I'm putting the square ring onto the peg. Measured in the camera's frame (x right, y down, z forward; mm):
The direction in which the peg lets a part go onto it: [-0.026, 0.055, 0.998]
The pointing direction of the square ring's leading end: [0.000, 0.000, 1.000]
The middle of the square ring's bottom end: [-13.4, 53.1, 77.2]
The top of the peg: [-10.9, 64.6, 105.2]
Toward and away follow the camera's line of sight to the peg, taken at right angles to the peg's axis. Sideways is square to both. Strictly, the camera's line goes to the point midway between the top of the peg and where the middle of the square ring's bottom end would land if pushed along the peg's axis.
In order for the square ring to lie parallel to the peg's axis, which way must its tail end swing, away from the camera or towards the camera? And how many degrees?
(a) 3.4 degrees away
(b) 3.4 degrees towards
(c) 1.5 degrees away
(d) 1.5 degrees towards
b
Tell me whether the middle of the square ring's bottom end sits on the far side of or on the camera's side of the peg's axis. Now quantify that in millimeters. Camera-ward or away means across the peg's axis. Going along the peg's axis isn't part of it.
Camera's side, 9 mm
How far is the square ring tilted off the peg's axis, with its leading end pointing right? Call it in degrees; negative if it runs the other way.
0.9
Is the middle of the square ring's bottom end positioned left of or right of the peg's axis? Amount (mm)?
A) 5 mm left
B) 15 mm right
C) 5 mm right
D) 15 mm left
A
